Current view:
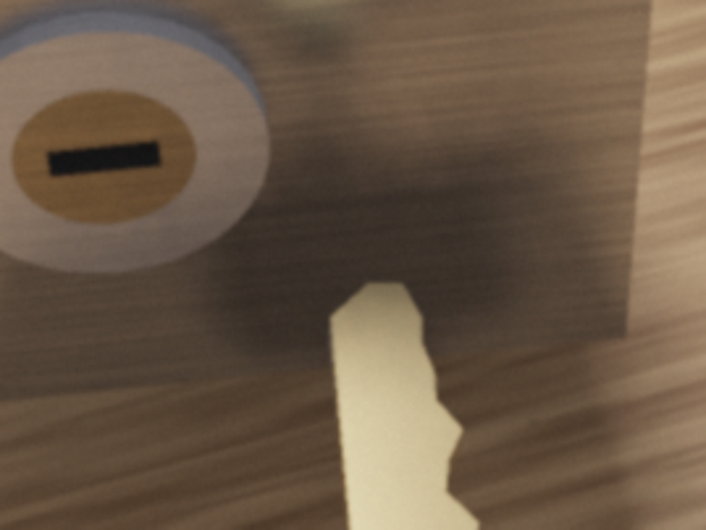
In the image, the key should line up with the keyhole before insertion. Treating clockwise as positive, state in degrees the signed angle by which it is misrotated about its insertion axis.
+5°

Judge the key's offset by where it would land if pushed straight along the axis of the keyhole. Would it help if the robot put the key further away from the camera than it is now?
No

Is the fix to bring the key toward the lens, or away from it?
Toward the lens, 5 mm.

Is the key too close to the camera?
No.

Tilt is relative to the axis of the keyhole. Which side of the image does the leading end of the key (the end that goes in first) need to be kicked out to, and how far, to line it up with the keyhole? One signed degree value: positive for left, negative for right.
3°

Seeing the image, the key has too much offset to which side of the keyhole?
The right
